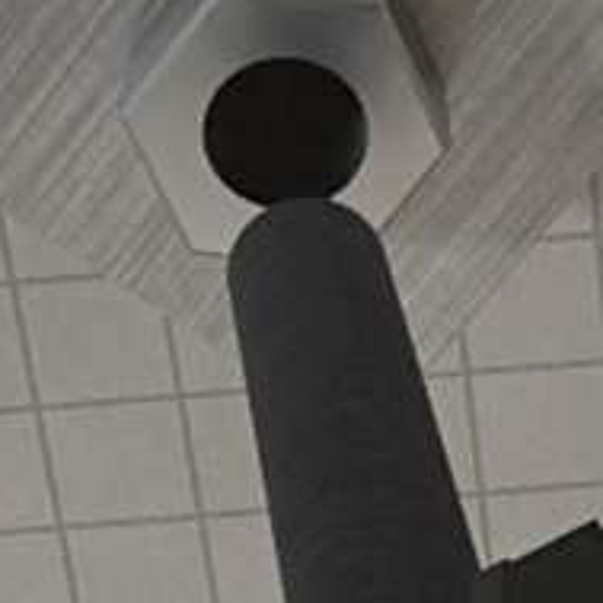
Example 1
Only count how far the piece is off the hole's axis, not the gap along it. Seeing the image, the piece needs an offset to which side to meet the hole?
The left
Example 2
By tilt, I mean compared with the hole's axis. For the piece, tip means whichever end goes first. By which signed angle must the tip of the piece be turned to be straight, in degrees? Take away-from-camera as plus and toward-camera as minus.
-3°
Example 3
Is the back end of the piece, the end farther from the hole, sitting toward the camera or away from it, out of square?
Toward the camera
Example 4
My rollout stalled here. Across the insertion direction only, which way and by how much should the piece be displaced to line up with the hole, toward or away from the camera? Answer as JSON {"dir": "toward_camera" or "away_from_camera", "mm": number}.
{"dir": "toward_camera", "mm": 2.2}
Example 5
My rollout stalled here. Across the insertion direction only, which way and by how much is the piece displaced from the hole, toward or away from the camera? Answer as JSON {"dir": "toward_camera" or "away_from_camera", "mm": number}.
{"dir": "away_from_camera", "mm": 2.2}
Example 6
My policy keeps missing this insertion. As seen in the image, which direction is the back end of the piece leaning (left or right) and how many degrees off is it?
Right, 5 degrees
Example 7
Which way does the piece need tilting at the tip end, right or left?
Right
